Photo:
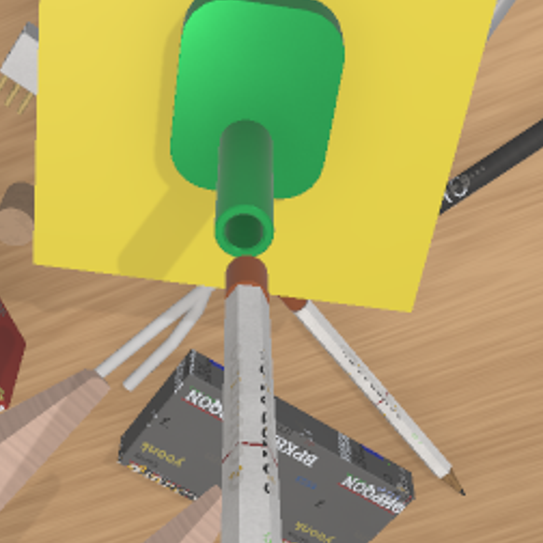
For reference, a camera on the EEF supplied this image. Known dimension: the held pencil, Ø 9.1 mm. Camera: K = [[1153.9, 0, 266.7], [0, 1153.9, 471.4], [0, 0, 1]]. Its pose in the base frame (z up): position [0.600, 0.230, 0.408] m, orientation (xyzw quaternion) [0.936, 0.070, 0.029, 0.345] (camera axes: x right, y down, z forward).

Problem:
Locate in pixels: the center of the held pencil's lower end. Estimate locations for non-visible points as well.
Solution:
[246, 272]
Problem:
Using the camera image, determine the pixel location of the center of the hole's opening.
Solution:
[244, 232]
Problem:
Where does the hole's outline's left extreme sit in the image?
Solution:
[225, 232]
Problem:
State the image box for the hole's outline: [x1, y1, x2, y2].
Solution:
[225, 215, 263, 249]
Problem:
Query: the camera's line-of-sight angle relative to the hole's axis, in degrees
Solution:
29
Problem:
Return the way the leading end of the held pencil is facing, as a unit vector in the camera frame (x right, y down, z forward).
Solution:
[-0.02, -0.57, 0.82]
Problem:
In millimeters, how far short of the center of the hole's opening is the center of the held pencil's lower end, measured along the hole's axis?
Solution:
39.5 mm
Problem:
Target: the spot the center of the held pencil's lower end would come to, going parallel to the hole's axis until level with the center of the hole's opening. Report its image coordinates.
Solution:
[247, 188]
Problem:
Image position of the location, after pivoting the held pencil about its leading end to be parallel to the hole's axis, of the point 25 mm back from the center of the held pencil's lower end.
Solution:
[245, 338]
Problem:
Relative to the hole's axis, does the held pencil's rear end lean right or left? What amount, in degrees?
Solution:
1 degree right
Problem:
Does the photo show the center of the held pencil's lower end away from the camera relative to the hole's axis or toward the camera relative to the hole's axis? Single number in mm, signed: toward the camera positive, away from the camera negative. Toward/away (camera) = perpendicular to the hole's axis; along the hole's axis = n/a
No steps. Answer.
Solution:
12.1
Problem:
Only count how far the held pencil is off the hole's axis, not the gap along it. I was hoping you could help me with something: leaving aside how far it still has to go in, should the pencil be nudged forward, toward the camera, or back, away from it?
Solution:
back
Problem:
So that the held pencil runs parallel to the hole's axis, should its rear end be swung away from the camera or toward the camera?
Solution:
Away
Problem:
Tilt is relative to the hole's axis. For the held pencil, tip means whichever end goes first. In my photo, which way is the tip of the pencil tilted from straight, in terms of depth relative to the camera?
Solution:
Away from the camera
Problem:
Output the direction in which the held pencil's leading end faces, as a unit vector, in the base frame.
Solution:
[0.00, -0.10, -0.99]
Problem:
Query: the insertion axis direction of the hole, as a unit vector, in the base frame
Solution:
[0.00, 0.00, -1.00]
